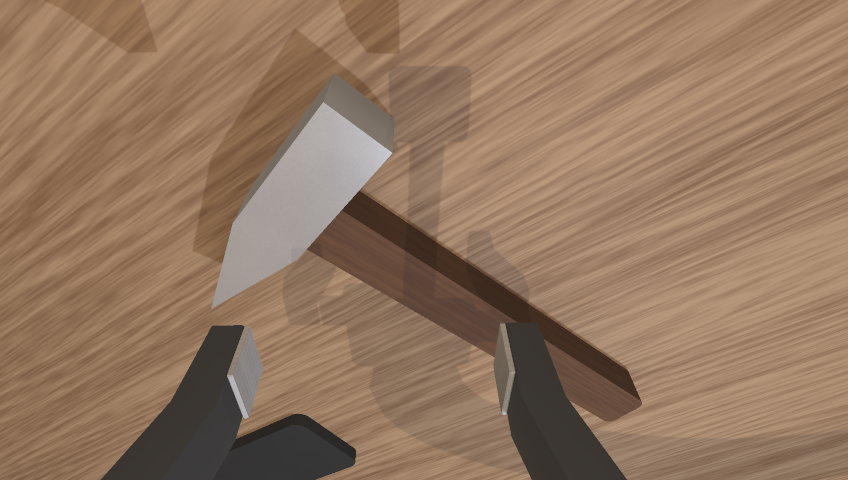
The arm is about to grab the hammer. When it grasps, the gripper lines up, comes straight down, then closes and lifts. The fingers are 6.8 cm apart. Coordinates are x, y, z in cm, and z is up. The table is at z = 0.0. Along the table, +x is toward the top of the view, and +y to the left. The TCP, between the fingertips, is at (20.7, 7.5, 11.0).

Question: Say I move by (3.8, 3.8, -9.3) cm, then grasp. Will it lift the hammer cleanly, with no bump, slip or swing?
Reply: No
